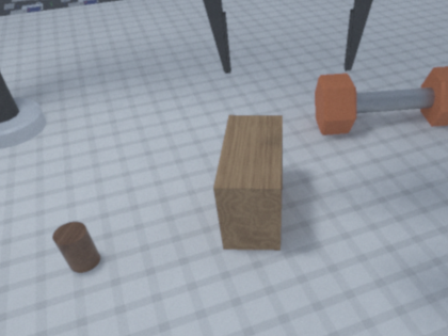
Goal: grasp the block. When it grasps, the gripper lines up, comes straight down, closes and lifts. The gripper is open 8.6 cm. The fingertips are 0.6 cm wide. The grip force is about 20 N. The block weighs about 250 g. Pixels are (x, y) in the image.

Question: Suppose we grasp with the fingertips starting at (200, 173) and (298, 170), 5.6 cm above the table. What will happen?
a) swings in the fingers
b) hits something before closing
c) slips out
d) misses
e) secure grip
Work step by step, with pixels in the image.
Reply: Way in: clear.
The fingers overlap it by 1.6 cm from their tips.
Width at the pads: 5.2 cm
Once gripped, the pads press on it head-on.
Weight: about 250 g
Center of mass: (253, 180), 1.3 cm horizontally from the middle of where it's gripped
The pads can hold that.
Answer: e
